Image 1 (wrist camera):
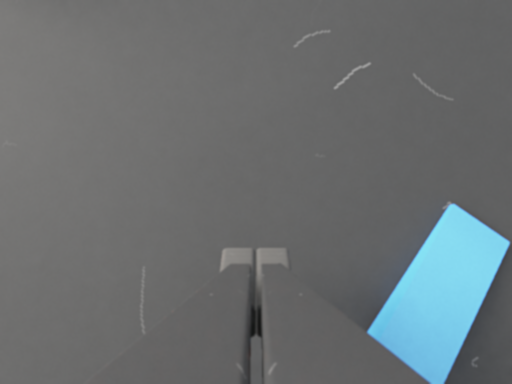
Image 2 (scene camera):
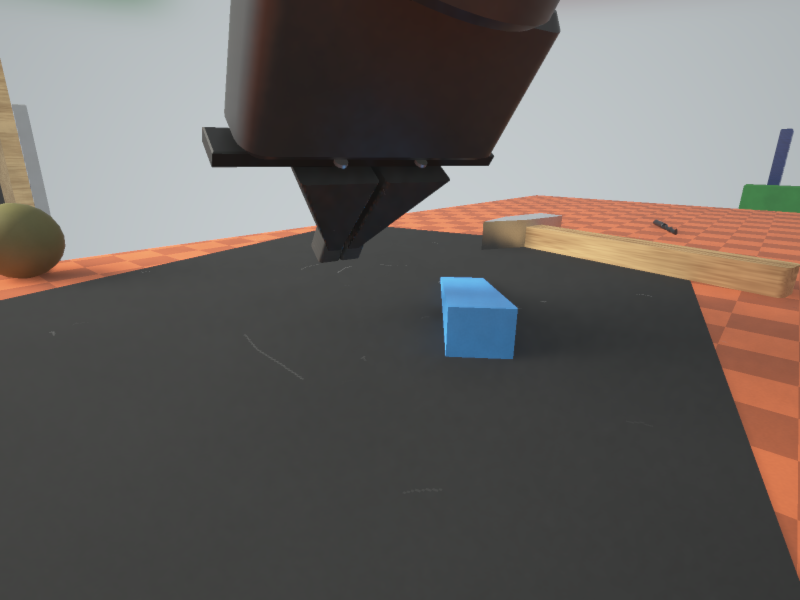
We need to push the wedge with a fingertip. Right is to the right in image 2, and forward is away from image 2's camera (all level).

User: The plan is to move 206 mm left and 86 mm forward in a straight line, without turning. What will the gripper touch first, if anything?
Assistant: The ball
